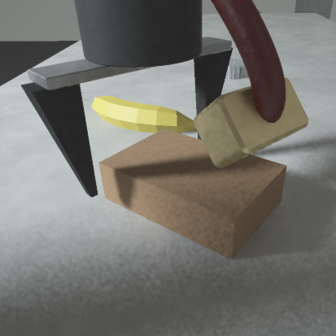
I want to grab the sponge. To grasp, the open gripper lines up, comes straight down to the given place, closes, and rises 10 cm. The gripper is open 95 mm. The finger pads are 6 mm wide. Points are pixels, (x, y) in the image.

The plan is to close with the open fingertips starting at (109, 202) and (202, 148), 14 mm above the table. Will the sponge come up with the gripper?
Yes
